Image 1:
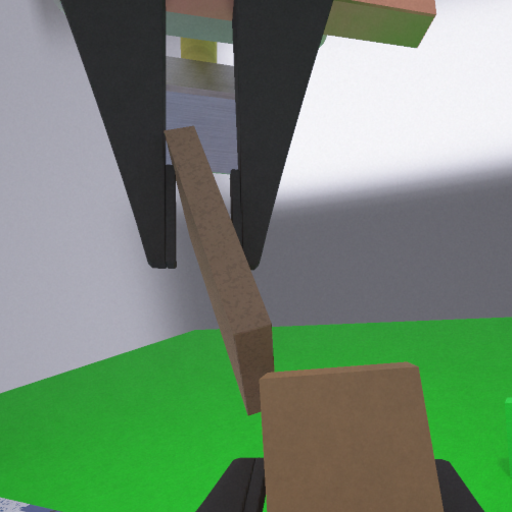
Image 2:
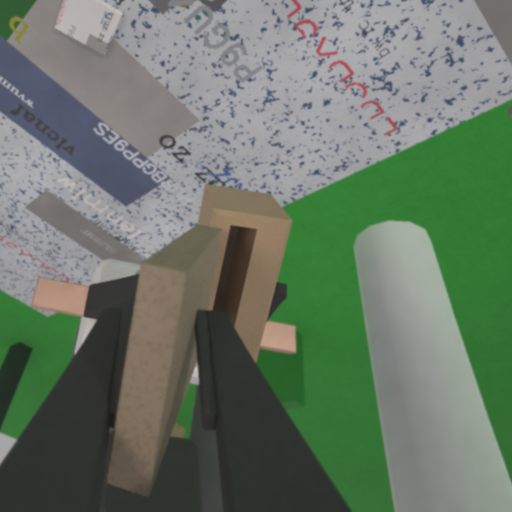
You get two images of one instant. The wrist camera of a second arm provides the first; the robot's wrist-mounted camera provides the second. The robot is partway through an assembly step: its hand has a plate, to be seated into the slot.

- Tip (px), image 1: [258, 376]
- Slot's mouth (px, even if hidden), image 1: [313, 409]
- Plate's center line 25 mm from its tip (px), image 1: [224, 281]
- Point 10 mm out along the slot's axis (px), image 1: [308, 359]
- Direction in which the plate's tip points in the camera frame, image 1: [0.37, 0.79, -0.48]
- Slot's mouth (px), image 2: [231, 282]
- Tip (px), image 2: [199, 287]
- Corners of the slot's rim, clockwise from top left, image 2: [230, 224], [257, 229], [232, 335], [207, 332]
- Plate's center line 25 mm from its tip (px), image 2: [183, 315]
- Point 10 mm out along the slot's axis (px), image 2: [236, 300]
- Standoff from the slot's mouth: 8 mm
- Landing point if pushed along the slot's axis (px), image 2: [197, 274]
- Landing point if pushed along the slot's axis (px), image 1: [260, 414]

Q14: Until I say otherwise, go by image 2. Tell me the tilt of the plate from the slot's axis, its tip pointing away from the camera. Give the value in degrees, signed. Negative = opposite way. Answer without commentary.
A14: +17

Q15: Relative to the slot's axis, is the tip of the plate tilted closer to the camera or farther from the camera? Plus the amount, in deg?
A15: 17° farther

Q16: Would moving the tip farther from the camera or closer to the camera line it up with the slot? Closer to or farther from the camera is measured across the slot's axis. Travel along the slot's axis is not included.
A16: Farther

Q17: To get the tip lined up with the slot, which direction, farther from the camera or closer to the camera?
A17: Farther

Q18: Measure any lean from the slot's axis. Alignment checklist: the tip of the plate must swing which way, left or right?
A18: left

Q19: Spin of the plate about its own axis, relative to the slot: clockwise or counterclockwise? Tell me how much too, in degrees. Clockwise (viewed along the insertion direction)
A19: 1° counterclockwise

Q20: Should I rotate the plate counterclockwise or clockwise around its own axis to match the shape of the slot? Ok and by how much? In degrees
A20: 1° clockwise

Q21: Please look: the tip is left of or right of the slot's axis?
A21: Left

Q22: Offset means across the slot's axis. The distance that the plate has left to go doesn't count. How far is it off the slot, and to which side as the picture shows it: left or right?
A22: 9 mm to the left

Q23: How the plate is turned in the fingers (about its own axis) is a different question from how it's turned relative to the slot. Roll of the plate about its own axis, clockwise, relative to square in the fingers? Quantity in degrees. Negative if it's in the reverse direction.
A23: +9

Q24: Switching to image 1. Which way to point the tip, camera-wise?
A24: Away from the camera.
